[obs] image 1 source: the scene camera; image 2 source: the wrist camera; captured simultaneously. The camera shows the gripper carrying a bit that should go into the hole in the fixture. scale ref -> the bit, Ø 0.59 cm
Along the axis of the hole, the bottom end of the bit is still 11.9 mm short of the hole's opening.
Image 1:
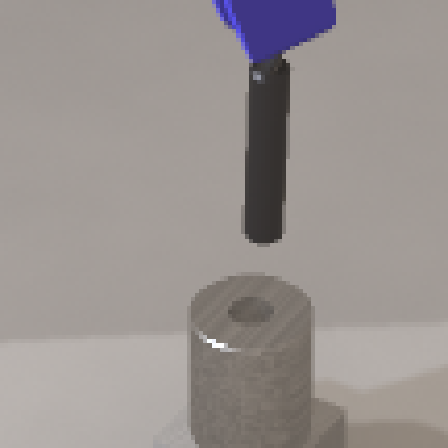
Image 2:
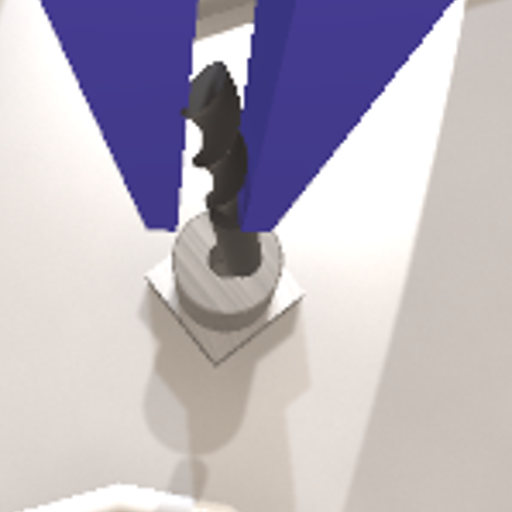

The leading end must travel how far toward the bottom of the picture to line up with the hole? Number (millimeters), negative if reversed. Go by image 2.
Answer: -2.6
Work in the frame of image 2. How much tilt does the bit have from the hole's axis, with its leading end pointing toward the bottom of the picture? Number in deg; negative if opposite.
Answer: 0
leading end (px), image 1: [263, 233]
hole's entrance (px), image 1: [251, 311]
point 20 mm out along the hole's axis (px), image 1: [251, 199]
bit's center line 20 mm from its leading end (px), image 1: [267, 125]
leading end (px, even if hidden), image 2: [242, 259]
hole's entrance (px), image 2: [227, 259]
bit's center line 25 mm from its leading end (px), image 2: [233, 217]
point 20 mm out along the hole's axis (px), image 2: [230, 230]
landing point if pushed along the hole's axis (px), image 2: [240, 274]
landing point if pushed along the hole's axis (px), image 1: [262, 299]
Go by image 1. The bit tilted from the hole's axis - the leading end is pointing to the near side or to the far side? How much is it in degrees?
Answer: 5° to the far side
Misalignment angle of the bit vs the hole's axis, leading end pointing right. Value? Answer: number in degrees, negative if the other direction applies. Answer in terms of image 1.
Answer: -1
